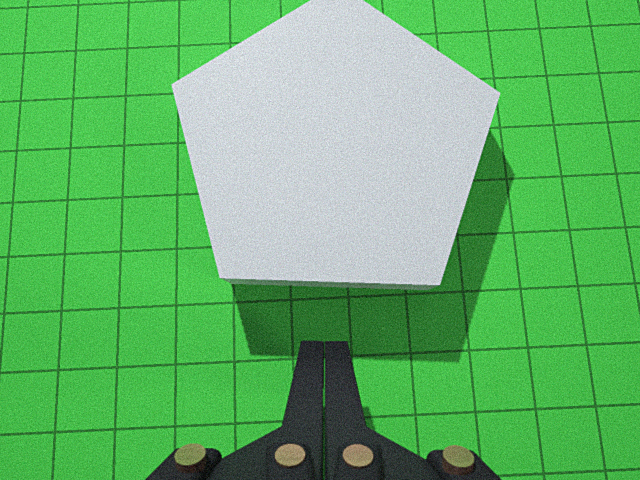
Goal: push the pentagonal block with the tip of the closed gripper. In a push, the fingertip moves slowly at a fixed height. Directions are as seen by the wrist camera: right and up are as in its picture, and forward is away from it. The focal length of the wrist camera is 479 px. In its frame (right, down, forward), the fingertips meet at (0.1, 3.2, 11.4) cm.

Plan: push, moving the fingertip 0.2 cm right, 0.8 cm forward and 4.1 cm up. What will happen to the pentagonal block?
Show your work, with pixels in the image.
The push goes from (324, 373) to (331, 205).
In the image, it goes mostly up.
The center of mass is at (333, 149).
The push's line passes through the center of mass.
Pushing up, through the center of mass, slides it with almost no turn.
Answer: It slides along with almost no turn.
